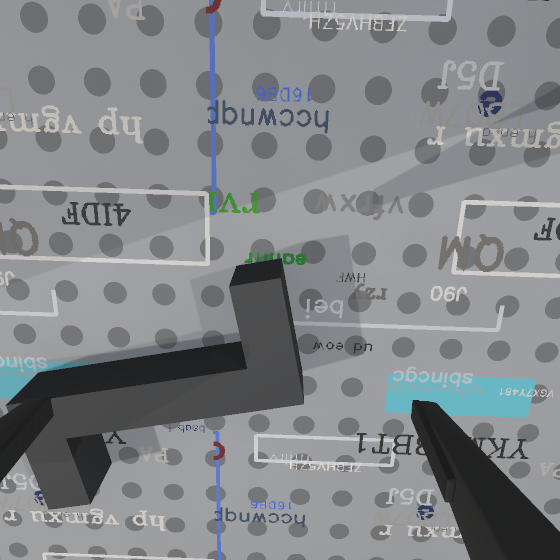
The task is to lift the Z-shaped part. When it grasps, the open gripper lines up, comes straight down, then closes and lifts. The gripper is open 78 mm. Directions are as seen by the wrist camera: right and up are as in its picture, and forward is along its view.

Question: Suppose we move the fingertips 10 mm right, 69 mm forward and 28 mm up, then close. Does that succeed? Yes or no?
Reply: Yes

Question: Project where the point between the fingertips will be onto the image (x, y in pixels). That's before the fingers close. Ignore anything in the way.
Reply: (278, 278)
